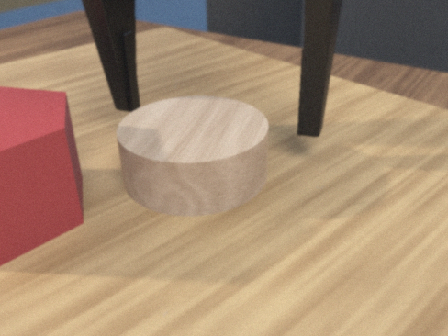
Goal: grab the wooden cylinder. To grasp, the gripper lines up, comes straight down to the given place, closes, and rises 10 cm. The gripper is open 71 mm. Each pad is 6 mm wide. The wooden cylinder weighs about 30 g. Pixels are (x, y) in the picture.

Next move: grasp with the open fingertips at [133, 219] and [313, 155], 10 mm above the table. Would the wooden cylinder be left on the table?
Yes.
